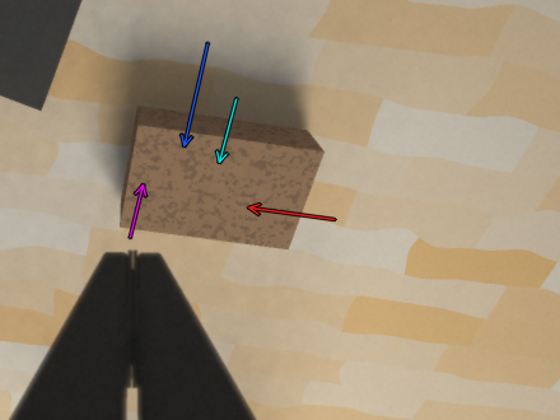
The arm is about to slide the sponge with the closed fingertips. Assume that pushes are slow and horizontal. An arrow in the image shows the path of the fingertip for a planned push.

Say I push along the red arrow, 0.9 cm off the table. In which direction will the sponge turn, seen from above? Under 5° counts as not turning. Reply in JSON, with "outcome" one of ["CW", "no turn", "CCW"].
{"outcome": "CW"}
